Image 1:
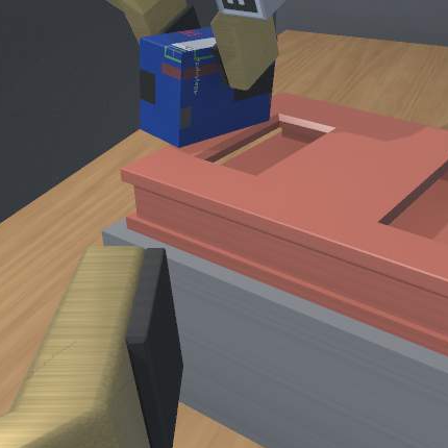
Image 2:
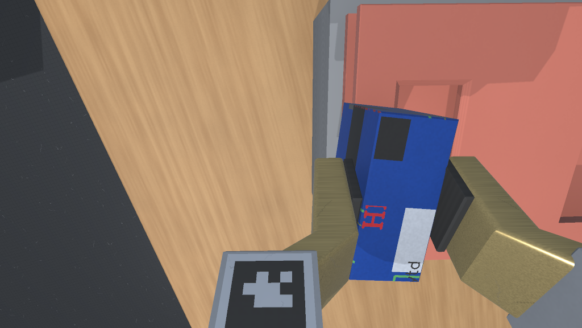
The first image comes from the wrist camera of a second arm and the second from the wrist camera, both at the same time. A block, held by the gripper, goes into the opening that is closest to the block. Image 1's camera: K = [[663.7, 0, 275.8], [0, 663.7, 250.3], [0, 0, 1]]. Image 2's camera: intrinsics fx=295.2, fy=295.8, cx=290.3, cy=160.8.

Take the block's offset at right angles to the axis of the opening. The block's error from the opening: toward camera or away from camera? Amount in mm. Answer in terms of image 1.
Away from camera, 10.6 mm.
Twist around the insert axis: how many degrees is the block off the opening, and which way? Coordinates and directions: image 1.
7°, clockwise
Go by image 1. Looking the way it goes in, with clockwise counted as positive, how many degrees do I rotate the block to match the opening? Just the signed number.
-7
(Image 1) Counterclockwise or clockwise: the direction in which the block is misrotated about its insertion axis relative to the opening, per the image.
clockwise
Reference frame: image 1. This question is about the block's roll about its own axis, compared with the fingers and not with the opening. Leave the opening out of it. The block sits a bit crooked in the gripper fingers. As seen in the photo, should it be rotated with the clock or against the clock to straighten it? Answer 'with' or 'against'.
against
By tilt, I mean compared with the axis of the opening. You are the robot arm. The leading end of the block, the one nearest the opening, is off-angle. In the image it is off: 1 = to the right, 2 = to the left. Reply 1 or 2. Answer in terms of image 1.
2
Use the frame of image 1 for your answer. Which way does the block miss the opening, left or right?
left
